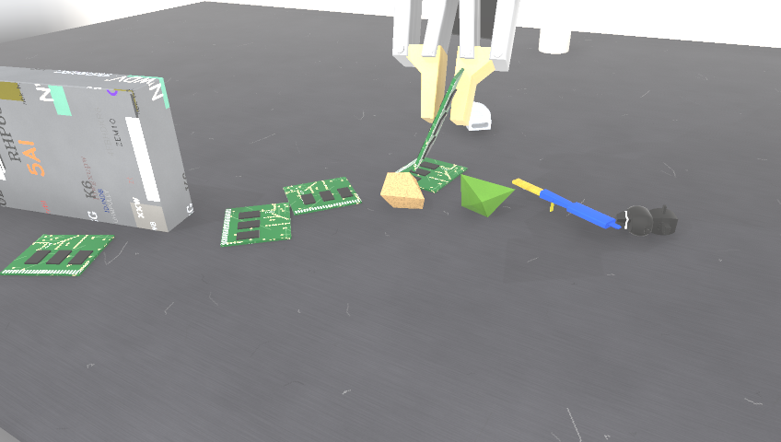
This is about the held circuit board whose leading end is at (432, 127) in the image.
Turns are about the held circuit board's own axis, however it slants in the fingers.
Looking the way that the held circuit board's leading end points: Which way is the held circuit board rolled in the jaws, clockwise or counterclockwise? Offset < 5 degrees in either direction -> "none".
counterclockwise
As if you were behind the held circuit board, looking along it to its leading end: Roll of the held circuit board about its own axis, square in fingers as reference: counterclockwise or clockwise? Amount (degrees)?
counterclockwise, 22 degrees
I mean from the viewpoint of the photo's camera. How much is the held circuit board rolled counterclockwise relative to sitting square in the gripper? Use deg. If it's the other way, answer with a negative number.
-22
